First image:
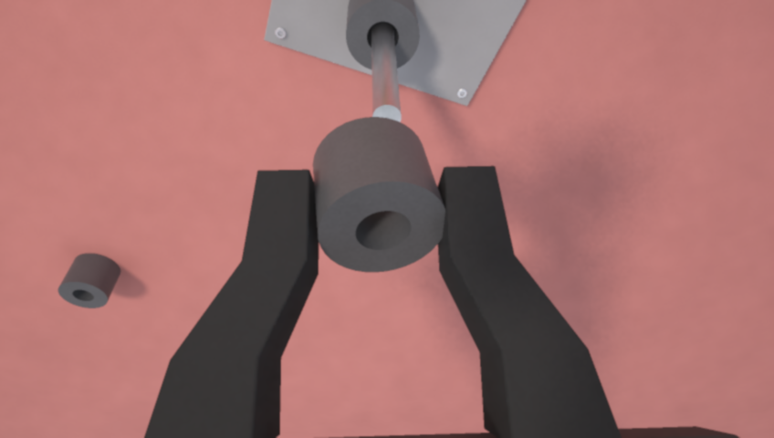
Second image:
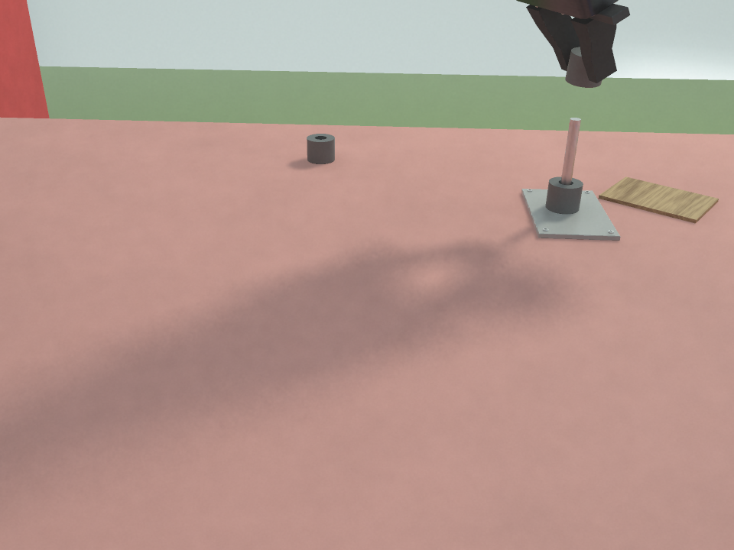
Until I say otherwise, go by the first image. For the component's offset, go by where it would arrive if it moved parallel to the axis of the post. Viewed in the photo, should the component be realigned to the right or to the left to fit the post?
Right

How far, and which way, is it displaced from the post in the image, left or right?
4.6 mm left

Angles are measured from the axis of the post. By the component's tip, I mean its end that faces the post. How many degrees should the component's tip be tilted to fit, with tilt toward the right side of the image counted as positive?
7.3°

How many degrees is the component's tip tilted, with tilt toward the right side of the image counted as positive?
-7.3°

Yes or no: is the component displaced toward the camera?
Yes
